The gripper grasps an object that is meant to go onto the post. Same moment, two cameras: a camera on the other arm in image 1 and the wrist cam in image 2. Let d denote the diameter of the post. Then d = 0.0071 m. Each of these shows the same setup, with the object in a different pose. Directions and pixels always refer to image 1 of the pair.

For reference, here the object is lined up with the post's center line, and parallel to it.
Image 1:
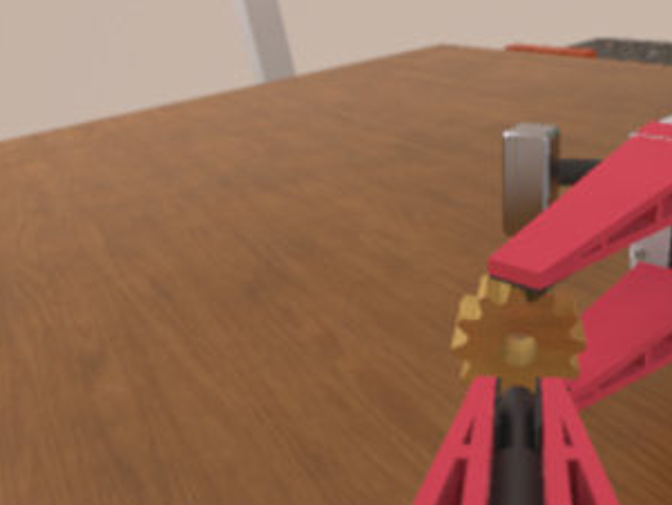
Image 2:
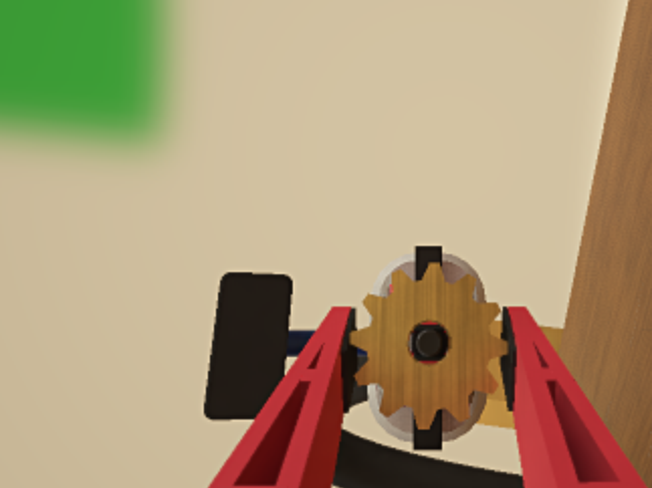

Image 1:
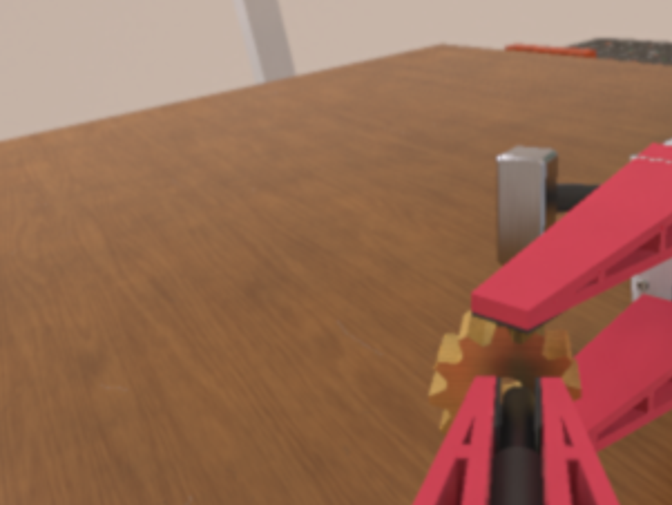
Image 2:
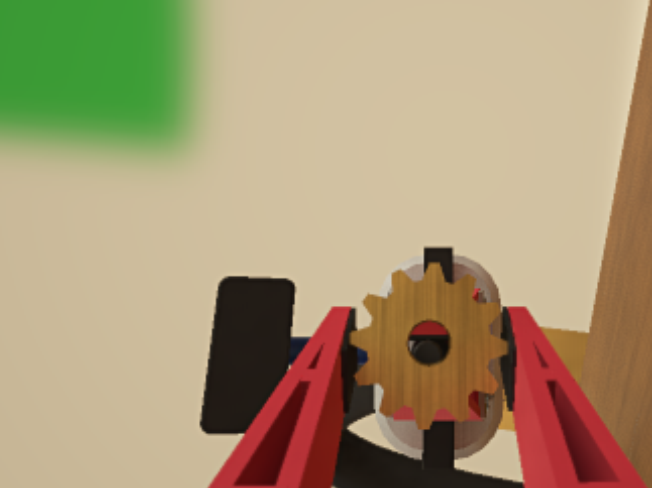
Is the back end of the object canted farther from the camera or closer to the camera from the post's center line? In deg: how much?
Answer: 2° farther

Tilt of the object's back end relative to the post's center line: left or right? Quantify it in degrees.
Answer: 0°

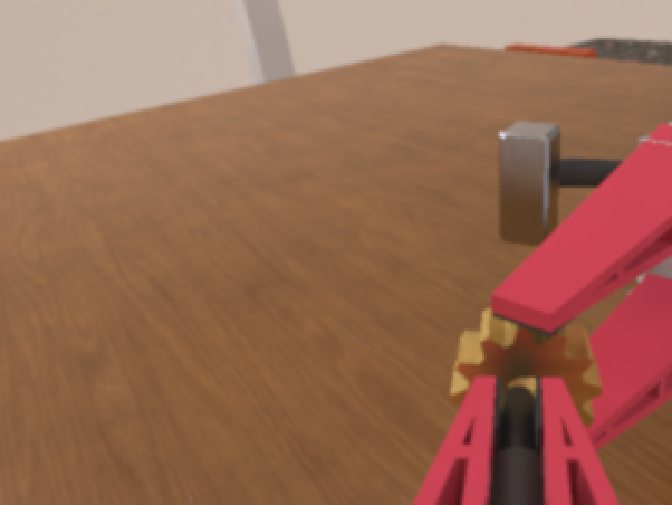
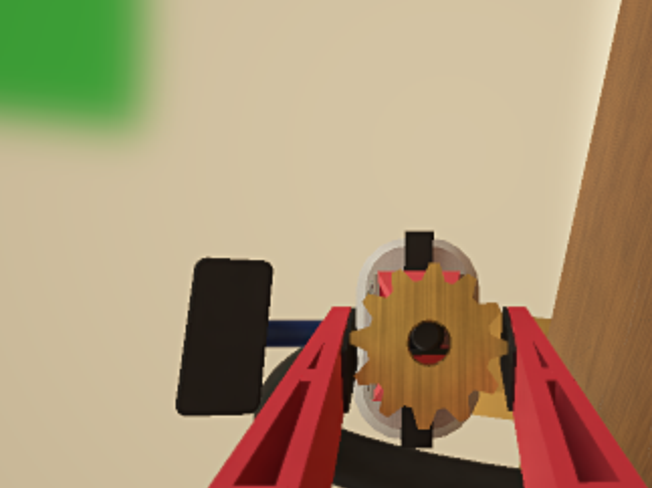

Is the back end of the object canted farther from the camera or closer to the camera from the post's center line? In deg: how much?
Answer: 2° closer

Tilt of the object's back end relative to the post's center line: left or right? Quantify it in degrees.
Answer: 1° left

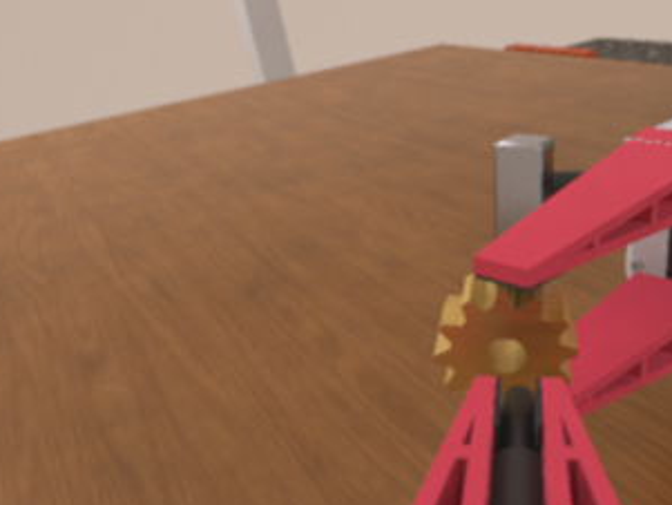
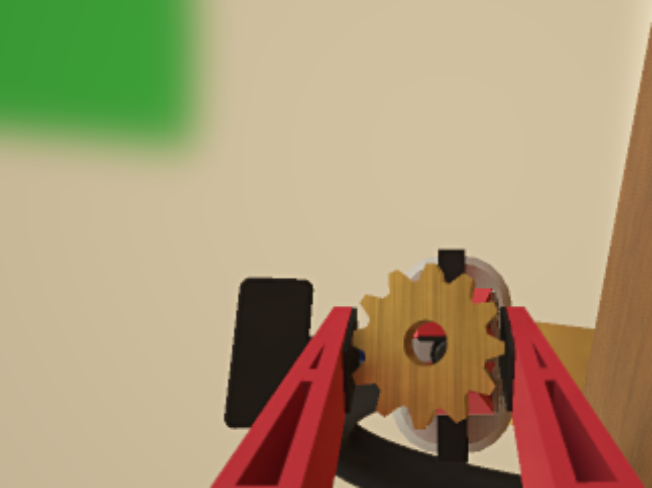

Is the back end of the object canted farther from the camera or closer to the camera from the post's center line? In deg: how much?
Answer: 4° closer

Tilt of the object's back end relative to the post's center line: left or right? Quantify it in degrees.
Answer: 0°

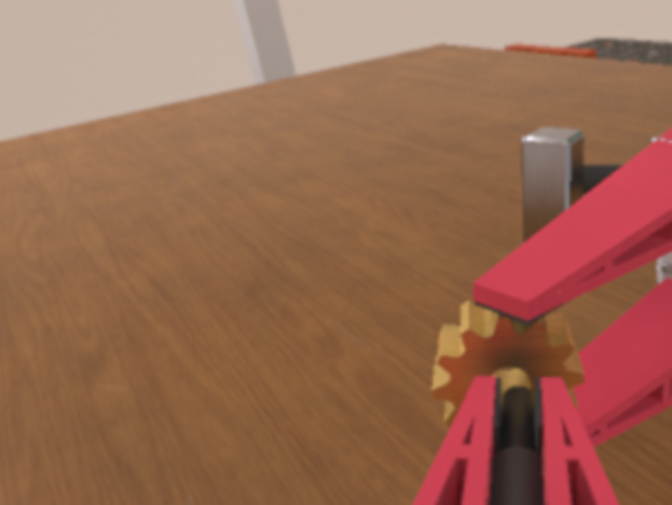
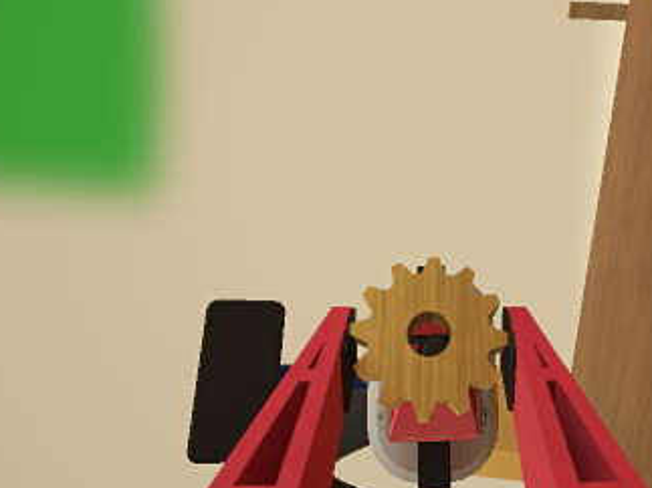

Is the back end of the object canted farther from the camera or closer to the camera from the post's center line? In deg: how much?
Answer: 1° closer

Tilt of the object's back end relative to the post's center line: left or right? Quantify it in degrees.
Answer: 4° left
